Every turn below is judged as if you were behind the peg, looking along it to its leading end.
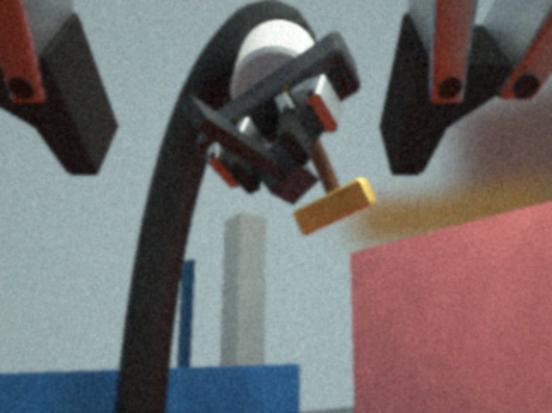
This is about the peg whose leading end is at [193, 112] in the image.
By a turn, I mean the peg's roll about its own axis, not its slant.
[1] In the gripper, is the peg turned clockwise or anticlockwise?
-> Clockwise
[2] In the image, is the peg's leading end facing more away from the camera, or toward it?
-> Toward
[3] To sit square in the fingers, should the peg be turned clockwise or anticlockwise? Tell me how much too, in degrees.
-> 19 degrees anticlockwise
